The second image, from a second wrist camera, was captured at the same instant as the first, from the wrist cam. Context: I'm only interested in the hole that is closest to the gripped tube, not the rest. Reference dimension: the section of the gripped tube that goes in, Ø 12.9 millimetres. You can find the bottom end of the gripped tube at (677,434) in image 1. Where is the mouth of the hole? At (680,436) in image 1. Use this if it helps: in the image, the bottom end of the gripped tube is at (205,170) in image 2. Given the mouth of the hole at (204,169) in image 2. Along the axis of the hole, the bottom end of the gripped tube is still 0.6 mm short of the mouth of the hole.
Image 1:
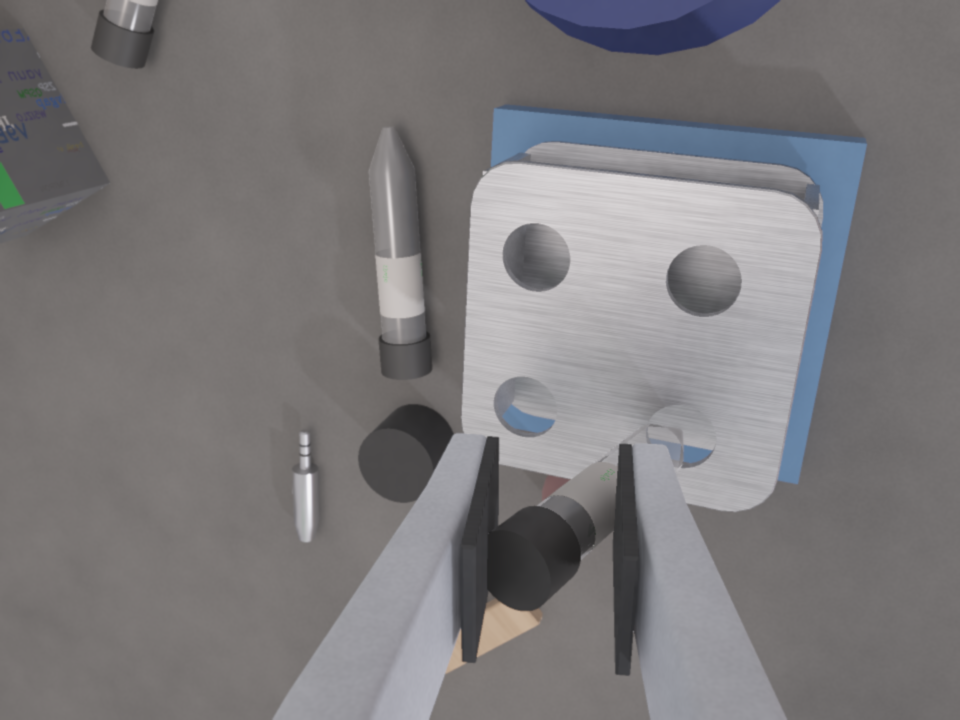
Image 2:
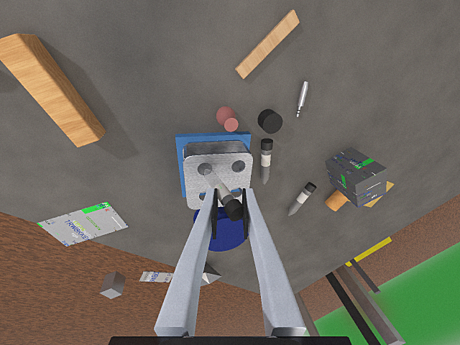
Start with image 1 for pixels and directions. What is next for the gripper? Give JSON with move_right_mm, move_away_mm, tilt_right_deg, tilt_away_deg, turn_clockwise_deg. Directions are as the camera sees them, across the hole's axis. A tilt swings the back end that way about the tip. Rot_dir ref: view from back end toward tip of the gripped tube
{"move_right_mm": 1.0, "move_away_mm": 0.7, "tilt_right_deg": 15, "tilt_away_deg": -2, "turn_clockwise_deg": 0}
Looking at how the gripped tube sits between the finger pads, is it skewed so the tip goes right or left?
right
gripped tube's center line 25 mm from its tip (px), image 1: (630,473)
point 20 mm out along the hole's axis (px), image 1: (667,475)
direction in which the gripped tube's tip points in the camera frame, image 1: [0.57, -0.27, 0.78]
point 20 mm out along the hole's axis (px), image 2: (207,179)
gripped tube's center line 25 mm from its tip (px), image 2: (215,182)
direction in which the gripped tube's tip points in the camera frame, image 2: [-0.46, -0.52, 0.72]
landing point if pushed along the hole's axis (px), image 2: (205,169)
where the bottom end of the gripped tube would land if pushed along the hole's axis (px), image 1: (677,433)
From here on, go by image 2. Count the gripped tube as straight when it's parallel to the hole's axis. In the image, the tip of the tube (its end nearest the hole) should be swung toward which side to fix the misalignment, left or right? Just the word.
right
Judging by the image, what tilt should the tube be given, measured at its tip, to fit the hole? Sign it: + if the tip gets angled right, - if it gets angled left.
15°
